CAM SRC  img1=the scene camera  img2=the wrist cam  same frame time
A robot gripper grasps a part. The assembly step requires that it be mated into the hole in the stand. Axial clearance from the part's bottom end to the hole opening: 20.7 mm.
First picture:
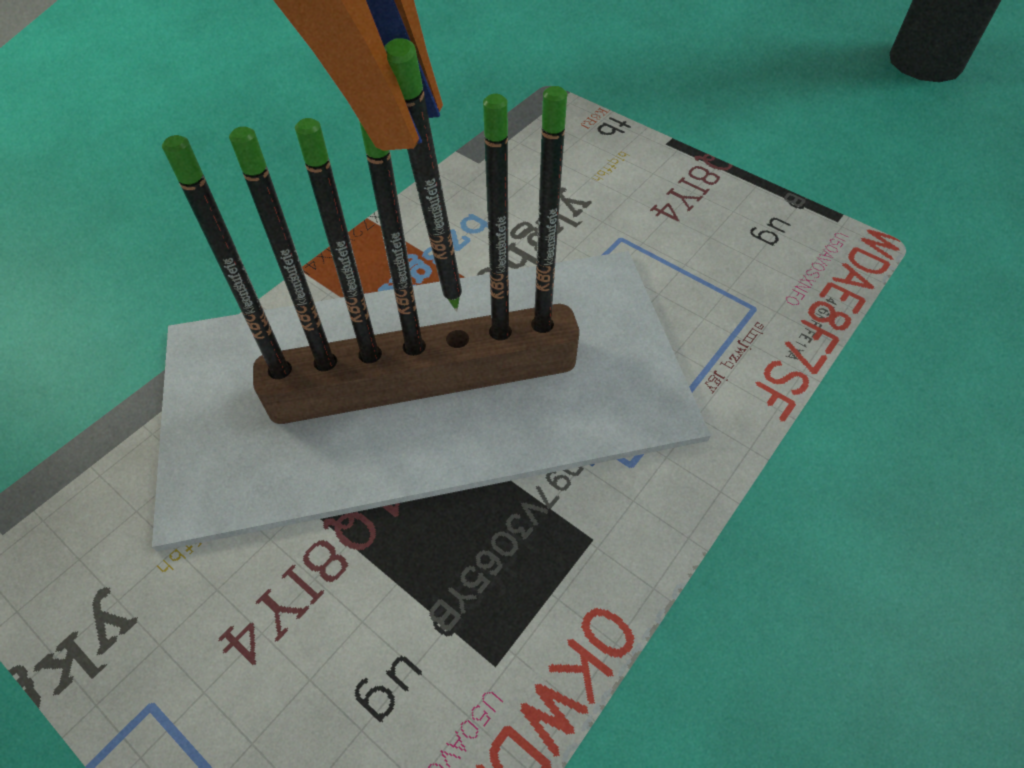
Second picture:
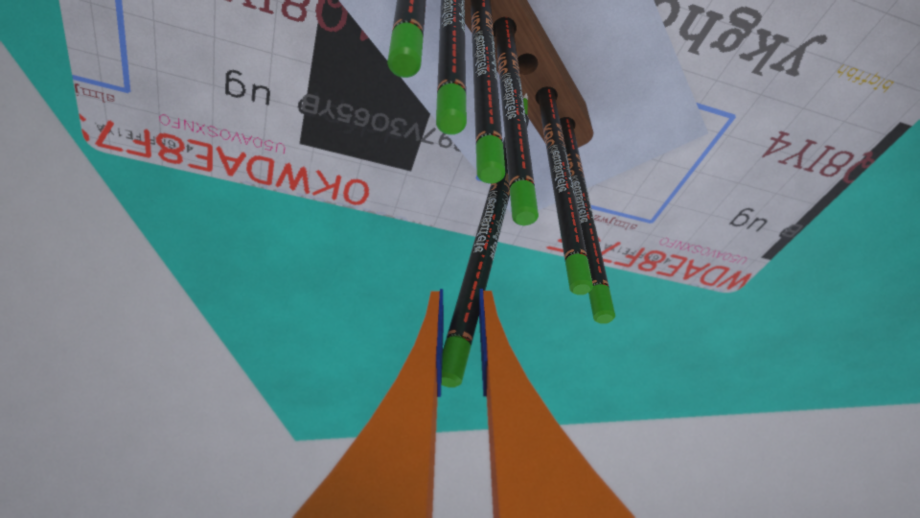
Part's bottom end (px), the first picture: (456, 310)
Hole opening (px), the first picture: (457, 338)
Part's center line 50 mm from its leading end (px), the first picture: (441, 243)
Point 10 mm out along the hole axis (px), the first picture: (456, 324)
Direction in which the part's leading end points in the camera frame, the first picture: [0.03, 0.36, 0.93]
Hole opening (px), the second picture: (526, 64)
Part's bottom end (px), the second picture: (526, 94)
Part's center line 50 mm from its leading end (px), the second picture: (503, 177)
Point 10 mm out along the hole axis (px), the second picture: (528, 76)
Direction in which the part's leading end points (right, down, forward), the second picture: [0.23, -0.76, 0.61]
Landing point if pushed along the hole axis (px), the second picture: (522, 67)
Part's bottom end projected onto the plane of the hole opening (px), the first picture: (459, 342)

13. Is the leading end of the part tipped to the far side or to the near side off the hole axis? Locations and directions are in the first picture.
Far side

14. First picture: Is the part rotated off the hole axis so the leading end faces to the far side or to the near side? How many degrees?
Far side, 14 degrees

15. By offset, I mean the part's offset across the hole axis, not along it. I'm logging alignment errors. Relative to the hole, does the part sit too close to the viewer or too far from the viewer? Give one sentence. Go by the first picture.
It sits too close to the viewer.

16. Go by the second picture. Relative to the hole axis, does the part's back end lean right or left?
Left

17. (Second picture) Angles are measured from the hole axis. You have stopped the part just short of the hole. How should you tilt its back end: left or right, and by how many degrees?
Right, 14°
